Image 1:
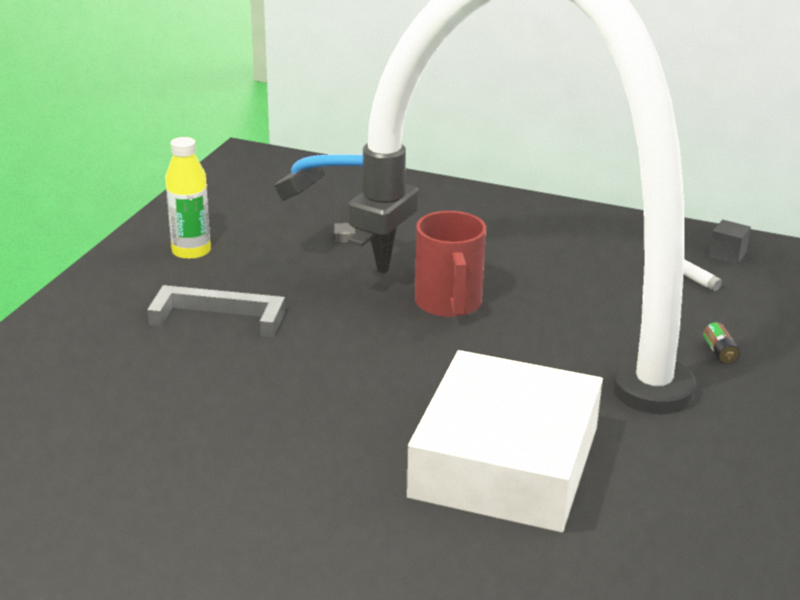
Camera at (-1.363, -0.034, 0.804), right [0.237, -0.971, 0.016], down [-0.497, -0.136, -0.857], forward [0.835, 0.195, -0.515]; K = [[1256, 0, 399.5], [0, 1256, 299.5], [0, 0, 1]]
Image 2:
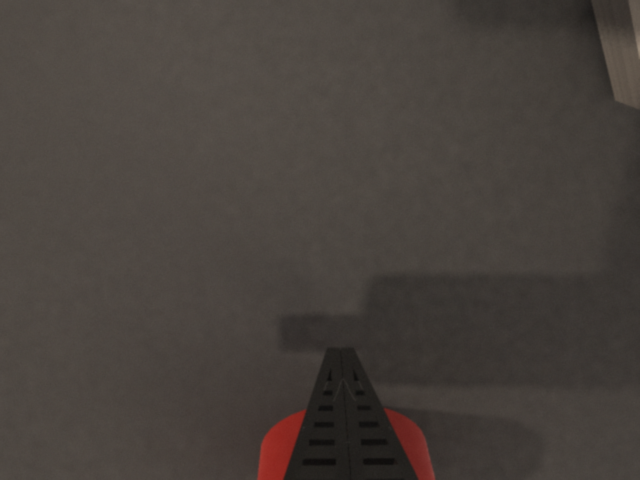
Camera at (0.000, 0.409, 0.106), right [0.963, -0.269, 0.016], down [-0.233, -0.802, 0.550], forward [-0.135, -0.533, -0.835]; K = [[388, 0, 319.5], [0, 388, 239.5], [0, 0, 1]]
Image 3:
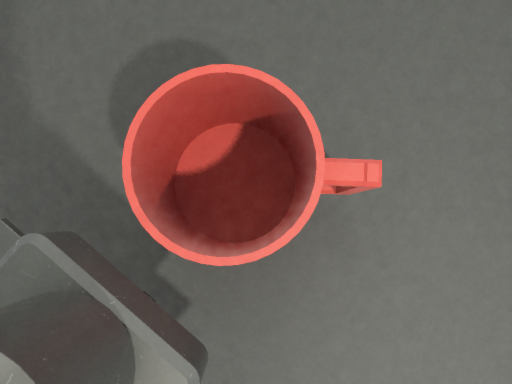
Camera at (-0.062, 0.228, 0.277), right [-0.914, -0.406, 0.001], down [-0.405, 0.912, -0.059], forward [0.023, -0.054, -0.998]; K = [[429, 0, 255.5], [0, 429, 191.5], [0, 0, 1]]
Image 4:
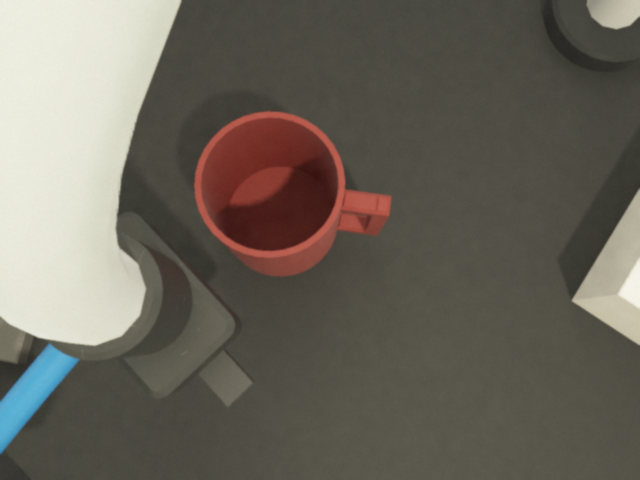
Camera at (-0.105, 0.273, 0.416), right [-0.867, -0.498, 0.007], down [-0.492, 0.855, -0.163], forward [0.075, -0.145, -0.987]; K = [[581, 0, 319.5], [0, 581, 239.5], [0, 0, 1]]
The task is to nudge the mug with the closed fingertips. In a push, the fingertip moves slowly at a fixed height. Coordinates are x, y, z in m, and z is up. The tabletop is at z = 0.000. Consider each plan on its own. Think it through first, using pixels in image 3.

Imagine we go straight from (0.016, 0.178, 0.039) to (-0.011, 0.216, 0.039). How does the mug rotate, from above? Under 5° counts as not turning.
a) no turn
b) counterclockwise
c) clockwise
Center of mass: (242, 177)
Path: (166, 80) to (181, 160)
Looking along the push, its line passes 0.031 m right of the center of mass.
Pushing on the right turns it counterclockwise.
Answer: b

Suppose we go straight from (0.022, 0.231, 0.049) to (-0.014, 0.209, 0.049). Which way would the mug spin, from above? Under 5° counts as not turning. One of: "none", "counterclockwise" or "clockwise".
Center of mass: (242, 177)
Path: (110, 158) to (188, 147)
Looking along the push, its line passes 0.019 m left of the center of mass.
Pushing on the left turns it clockwise.
Answer: clockwise
